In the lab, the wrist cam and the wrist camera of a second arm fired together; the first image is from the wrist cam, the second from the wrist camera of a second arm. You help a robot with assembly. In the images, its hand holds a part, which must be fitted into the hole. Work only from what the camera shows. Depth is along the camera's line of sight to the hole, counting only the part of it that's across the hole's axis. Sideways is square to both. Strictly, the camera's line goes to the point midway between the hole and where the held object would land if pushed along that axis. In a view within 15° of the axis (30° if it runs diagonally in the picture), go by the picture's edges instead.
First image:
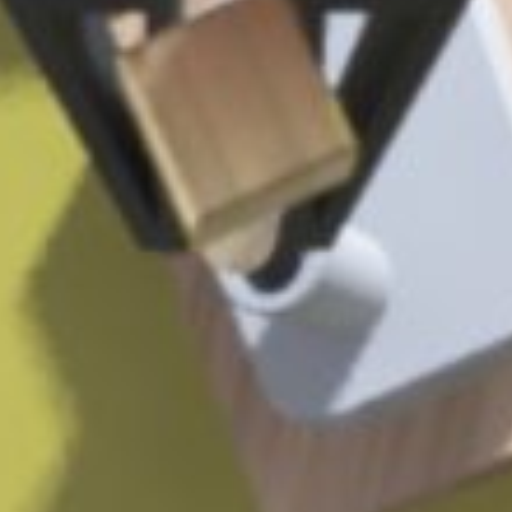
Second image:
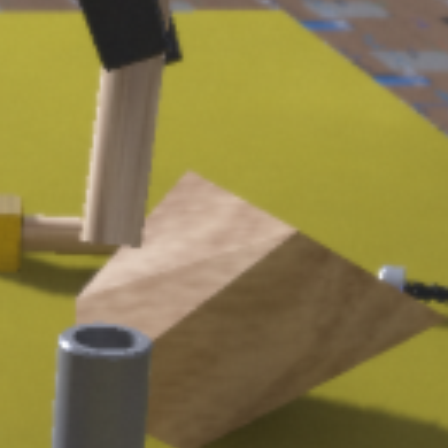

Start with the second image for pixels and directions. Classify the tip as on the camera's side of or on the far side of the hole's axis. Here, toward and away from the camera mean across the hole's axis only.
far side
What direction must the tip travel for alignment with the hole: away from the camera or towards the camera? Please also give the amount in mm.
0.9 mm towards
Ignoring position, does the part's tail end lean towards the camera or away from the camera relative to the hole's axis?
away
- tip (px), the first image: (236, 232)
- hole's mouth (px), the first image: (266, 253)
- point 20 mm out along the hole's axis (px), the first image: (188, 220)
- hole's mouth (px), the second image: (105, 338)
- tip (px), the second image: (111, 244)
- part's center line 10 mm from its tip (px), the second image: (121, 155)
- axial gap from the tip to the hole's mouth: 10.8 mm
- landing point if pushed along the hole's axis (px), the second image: (104, 335)
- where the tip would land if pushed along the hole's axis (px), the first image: (275, 249)
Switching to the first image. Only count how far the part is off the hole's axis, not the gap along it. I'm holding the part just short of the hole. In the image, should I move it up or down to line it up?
down
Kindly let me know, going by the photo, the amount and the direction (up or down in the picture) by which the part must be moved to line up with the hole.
Down, 0.6 mm
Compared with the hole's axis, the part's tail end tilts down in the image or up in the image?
up
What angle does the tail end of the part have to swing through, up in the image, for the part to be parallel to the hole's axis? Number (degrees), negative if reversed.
-8
